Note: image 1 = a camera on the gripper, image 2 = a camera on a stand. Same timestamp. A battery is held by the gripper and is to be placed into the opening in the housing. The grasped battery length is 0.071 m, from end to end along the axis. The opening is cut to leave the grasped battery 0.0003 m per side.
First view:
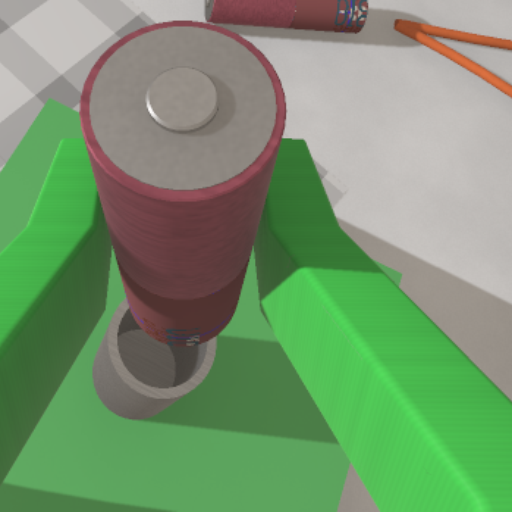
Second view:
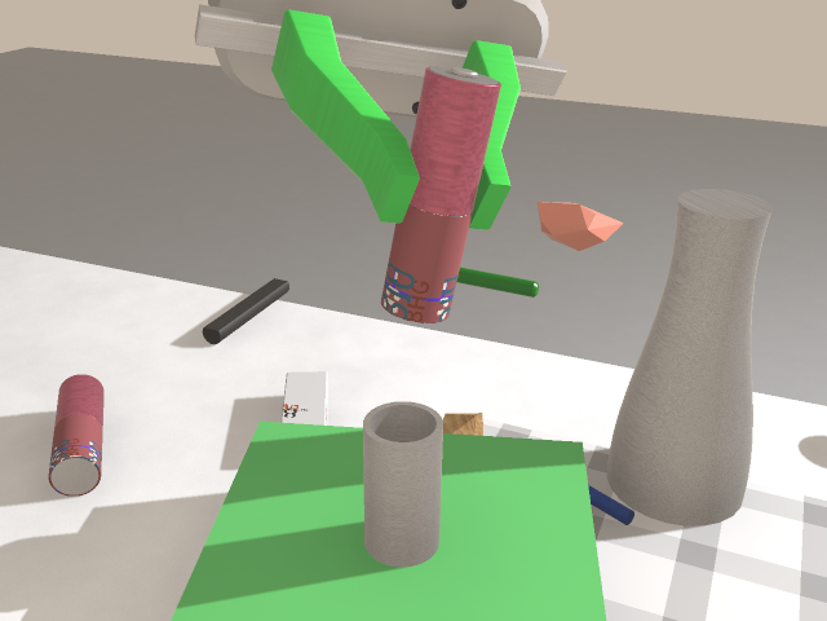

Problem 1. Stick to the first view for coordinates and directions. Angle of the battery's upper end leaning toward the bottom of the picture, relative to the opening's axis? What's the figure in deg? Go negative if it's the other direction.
0

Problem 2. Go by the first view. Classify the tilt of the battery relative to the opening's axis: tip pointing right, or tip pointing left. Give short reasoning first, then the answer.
Tip at (182, 288)
50 mm back along its center line: (182, 181)
If it were straight, that would be at (255, 186)
The difference has a component of 71.0 px left
At about 7.78 px/mm, that's 71.0 / 7.78 = 9.1 mm
Its upper end leans asin(9.1 / 50) = 10° that way, so its tip points right
Final answer: Right

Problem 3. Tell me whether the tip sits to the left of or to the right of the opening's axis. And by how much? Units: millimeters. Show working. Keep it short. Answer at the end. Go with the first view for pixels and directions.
Tip at (182, 288), opening at (162, 339)
Gap along the axis ≈ 41.2 mm
Pushed straight in, it lands at (150, 333)
Its miss has a component of 11.9 px left
Scale that way ≈ 4.2 px/mm
Offset = 11.9 / 4.2 = 2.8 mm
Final answer: Left, 2.8 mm

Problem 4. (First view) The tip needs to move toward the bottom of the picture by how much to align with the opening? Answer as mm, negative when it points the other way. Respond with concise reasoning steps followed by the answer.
Tip at (182, 288), opening at (162, 339)
Gap along the axis ≈ 41.2 mm
Pushed straight in, it lands at (150, 333)
Its miss has a component of 5.7 px toward the top of the picture
Scale that way ≈ 4.42 px/mm
Offset = 5.7 / 4.42 = 1.3 mm
Final answer: 1.3
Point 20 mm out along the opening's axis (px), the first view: (177, 320)
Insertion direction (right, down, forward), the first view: [-0.17, 0.49, 0.85]
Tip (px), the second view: (414, 308)
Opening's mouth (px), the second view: (403, 423)
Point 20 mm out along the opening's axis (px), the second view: (403, 369)
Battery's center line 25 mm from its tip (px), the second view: (431, 231)
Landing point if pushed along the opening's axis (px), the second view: (412, 423)

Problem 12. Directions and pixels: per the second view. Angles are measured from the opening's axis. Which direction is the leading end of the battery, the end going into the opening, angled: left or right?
left

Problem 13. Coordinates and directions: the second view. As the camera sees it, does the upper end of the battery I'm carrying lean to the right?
Yes
